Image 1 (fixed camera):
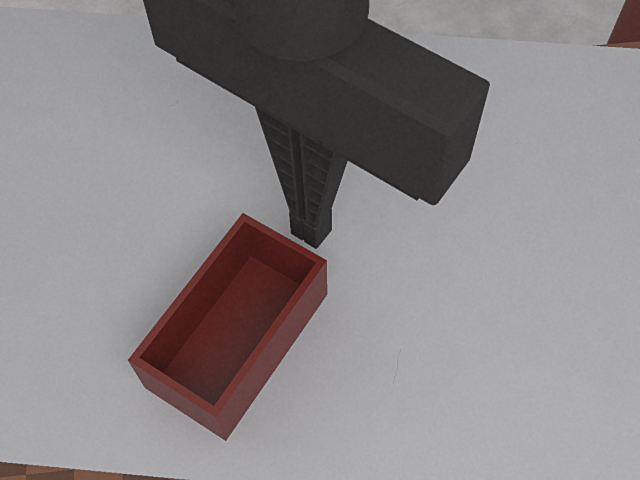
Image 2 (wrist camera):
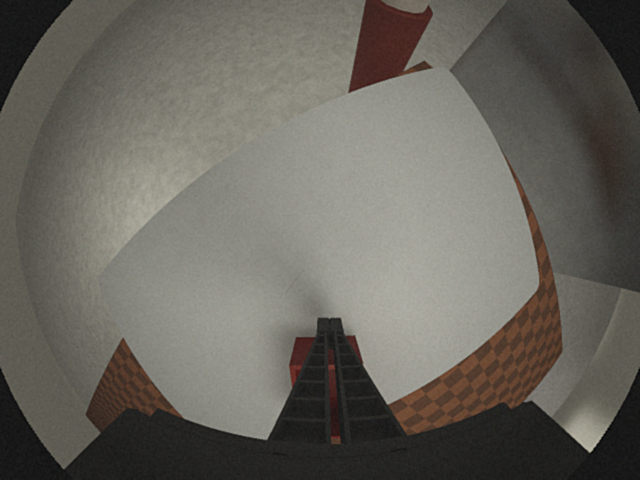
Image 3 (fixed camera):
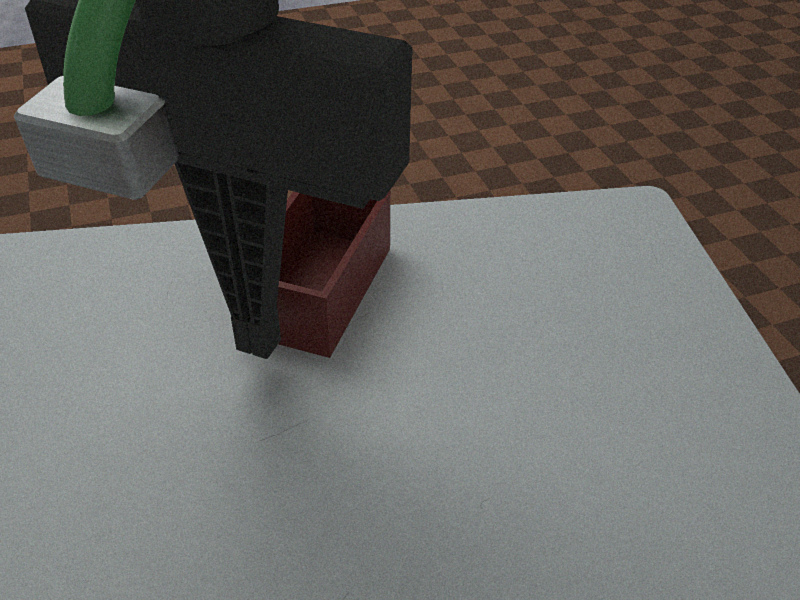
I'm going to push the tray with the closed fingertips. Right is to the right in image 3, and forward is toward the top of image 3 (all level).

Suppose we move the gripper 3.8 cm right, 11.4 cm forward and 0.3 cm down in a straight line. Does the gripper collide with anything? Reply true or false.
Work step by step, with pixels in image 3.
Path of the gripper's tip: [258, 344] to [346, 214]
Height above the table: 2.0 cm to 1.7 cm
After 1.3 cm, a finger hits the tray at [259, 283].
Answer: true
